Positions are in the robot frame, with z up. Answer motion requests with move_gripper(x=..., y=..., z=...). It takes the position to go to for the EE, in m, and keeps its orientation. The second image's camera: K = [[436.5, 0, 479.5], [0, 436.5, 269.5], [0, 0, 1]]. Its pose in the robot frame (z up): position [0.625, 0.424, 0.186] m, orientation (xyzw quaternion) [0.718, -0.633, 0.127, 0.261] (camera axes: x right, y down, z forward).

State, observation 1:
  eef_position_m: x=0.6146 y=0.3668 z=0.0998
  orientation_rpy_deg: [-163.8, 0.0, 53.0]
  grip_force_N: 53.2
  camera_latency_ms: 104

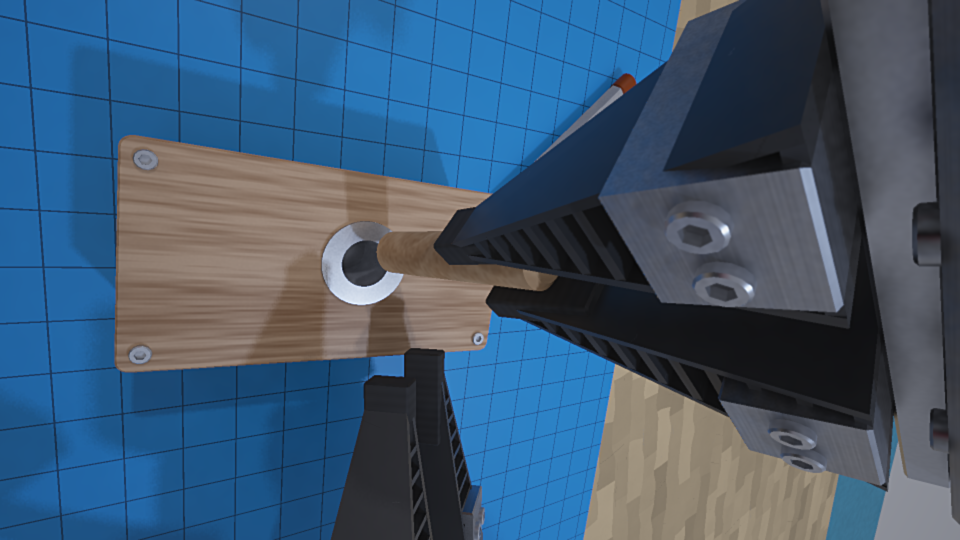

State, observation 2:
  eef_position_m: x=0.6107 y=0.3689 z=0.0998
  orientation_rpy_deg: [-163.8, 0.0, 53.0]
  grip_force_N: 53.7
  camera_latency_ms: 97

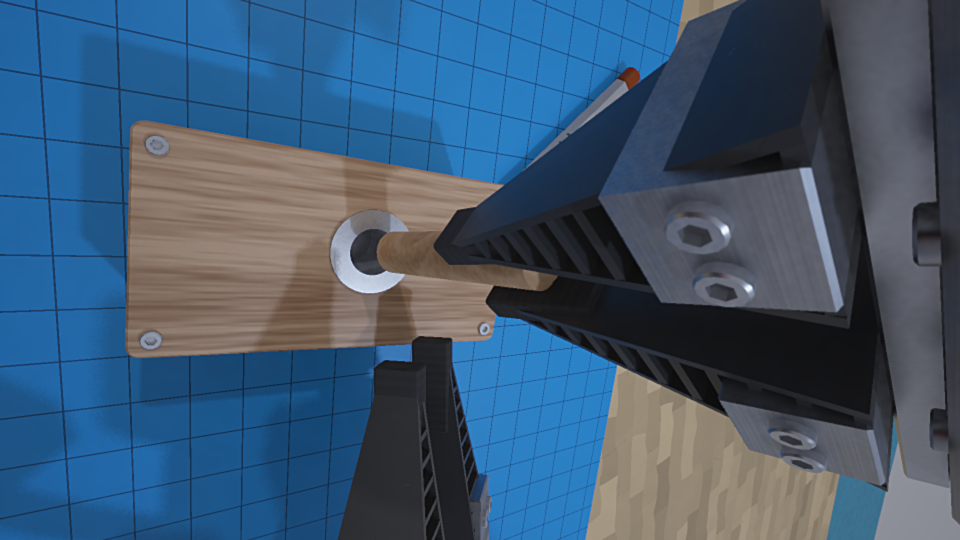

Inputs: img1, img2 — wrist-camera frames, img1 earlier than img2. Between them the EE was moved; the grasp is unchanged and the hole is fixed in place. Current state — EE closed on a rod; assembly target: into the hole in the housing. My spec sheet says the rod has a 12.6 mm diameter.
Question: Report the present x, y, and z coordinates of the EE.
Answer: x=0.6107 y=0.3689 z=0.0998

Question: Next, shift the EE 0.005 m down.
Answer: move_gripper(x=0.6107, y=0.3689, z=0.0948)

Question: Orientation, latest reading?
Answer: [-163.8, 0.0, 53.0]

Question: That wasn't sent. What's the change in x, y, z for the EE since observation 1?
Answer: x=-0.0039 y=0.0021 z=0.0000
